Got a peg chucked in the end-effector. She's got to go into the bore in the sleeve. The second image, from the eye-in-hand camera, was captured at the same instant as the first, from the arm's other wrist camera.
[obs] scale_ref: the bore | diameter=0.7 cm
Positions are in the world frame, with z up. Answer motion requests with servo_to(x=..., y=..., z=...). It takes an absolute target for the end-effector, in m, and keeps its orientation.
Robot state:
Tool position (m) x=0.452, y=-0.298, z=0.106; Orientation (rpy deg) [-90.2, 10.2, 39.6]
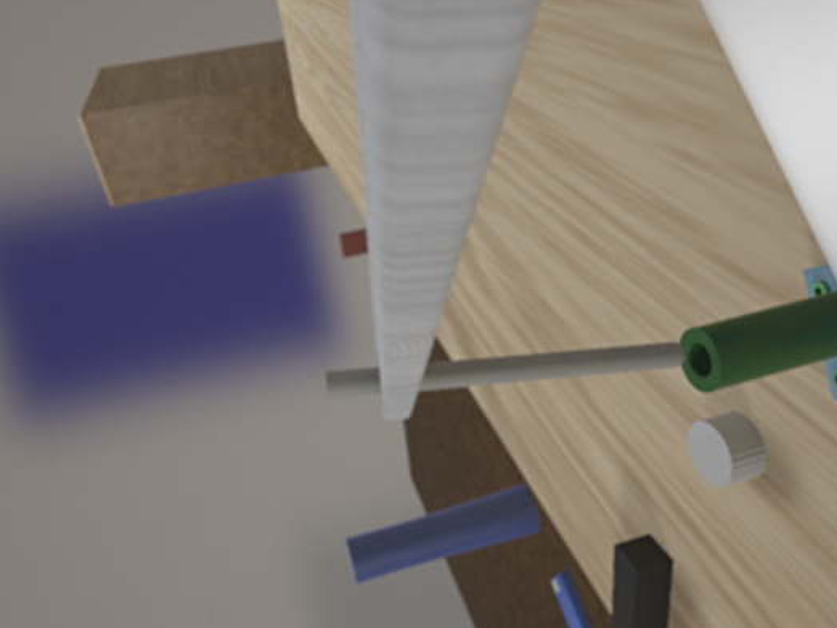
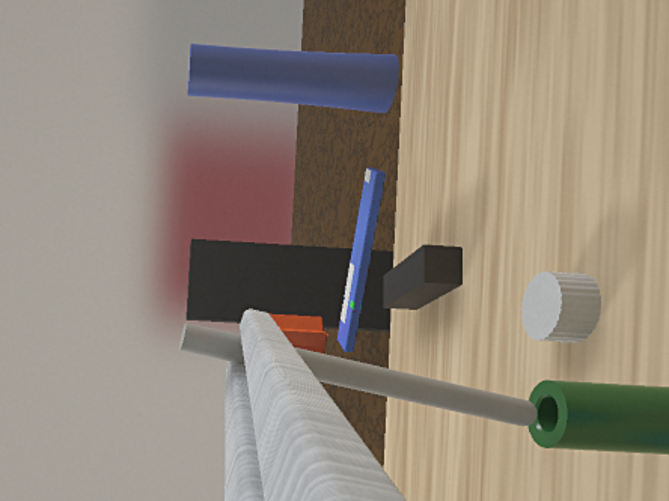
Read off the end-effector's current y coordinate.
-0.298
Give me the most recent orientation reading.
[-90.2, 10.2, 39.6]
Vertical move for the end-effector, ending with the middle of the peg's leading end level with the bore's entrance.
servo_to(x=0.452, y=-0.298, z=0.102)
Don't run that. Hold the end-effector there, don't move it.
servo_to(x=0.452, y=-0.298, z=0.106)
